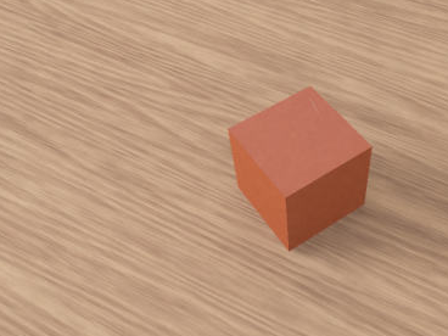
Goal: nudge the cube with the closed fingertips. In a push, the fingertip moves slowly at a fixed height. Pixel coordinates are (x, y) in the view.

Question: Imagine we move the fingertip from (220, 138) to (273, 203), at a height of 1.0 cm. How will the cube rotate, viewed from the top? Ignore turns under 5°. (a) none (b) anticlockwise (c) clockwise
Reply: b

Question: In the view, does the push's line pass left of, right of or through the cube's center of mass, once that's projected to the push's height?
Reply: Left of it

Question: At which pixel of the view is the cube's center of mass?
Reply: (299, 168)
